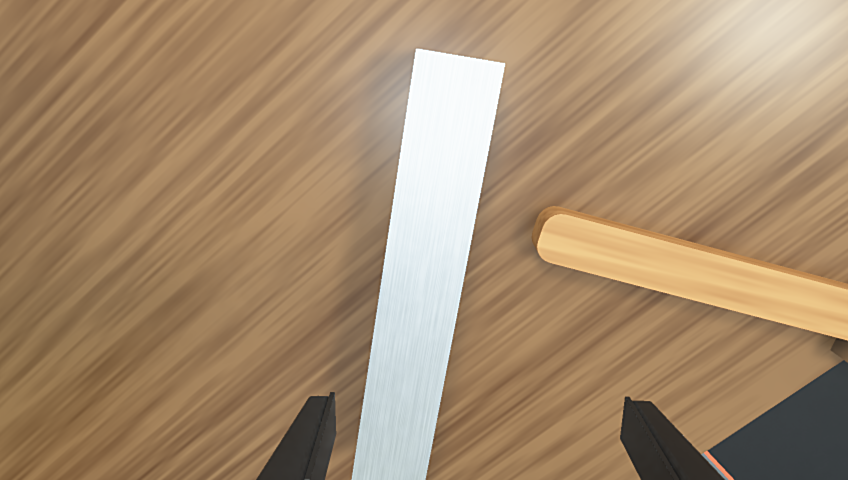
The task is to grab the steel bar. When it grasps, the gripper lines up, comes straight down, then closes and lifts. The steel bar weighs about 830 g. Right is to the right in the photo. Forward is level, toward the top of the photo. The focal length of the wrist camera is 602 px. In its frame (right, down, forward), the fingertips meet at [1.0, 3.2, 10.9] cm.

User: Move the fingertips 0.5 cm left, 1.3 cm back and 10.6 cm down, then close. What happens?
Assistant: It's held firmly, and lifts cleanly.

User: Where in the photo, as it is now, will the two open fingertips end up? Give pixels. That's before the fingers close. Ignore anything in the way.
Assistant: [367, 278] and [513, 280]
